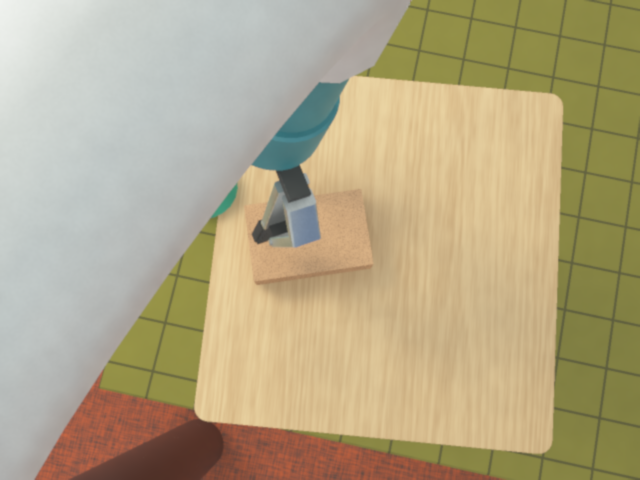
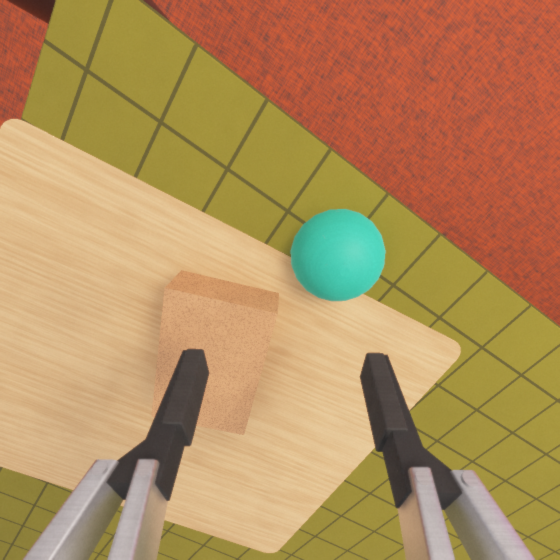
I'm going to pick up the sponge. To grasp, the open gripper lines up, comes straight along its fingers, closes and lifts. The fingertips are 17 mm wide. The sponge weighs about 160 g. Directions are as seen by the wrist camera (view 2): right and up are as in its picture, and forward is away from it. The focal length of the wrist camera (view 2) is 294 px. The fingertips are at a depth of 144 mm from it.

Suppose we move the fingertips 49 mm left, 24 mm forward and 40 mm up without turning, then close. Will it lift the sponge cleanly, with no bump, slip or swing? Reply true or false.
false
